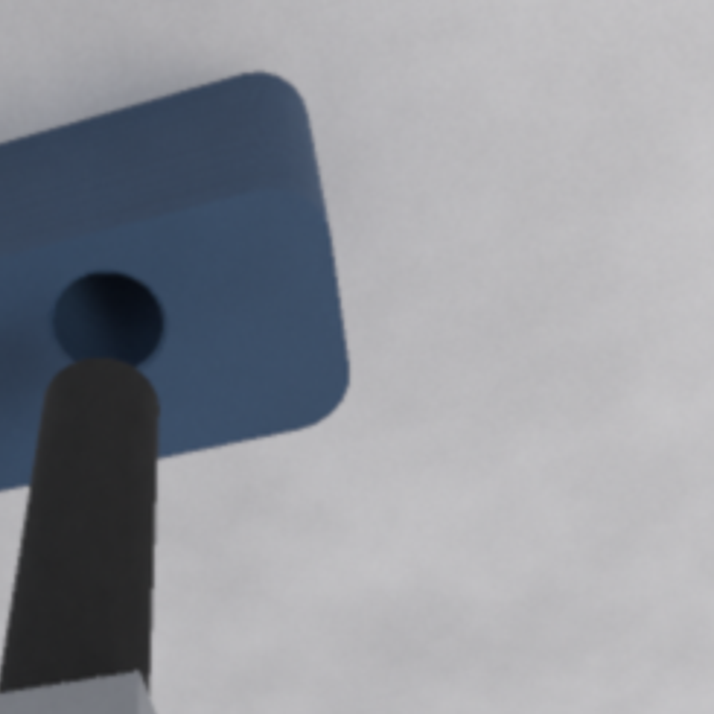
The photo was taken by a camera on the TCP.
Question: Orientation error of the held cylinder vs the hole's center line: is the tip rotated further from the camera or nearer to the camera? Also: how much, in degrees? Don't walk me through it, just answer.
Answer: 0 degrees
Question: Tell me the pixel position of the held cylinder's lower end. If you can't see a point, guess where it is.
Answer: (102, 401)
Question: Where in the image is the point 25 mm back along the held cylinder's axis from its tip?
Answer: (91, 515)
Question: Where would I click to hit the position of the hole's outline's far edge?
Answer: (103, 375)
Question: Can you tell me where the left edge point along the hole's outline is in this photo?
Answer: (52, 320)
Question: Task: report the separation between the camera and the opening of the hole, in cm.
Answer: 17.3 cm
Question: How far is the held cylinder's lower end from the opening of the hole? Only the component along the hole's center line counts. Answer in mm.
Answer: 21.6 mm
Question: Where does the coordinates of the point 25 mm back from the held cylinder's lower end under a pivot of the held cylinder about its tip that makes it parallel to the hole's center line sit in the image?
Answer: (91, 515)
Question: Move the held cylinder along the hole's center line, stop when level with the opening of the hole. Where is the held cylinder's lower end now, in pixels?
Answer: (110, 321)
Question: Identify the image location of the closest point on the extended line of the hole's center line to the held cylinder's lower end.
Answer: (99, 406)
